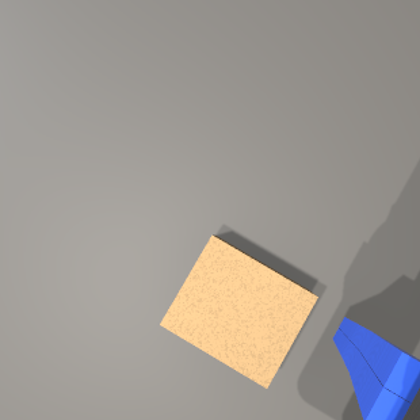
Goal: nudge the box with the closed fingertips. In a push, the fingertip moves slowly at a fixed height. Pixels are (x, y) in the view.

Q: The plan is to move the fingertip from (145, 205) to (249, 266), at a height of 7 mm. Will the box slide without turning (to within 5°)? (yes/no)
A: no

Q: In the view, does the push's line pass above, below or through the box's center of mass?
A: Above it

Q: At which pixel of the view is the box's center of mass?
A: (239, 305)

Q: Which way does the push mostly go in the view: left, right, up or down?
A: right
